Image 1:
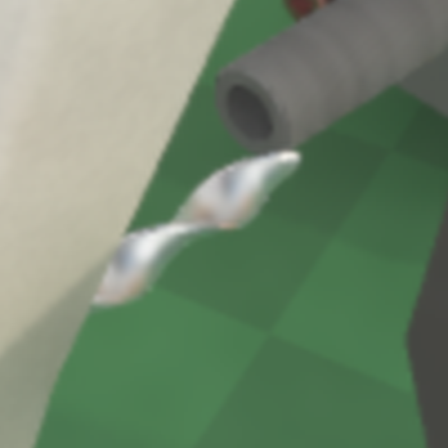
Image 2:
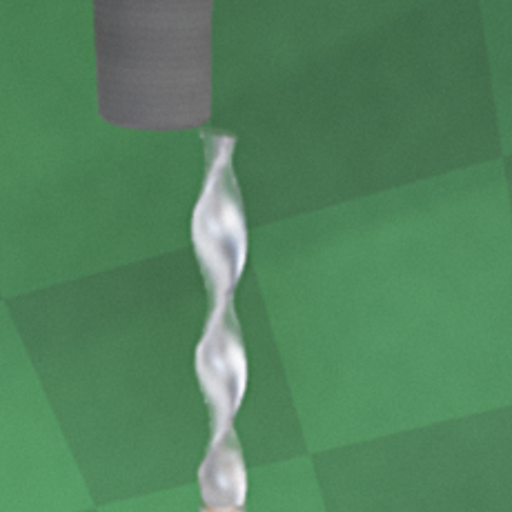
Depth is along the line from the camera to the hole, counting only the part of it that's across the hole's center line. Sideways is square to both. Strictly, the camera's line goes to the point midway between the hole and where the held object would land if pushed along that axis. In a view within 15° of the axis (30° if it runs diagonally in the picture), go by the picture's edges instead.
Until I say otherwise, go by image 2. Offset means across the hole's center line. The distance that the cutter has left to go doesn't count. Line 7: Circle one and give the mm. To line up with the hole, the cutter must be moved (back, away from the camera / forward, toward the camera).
Forward, toward the camera, 1.2 mm
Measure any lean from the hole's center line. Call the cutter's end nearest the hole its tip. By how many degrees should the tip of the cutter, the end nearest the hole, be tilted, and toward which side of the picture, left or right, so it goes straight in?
1.6° to the right
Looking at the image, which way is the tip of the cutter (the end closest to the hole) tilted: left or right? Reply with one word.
left
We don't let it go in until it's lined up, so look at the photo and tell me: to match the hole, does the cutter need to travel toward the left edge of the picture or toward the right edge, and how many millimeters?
Toward the left edge, 5.0 mm
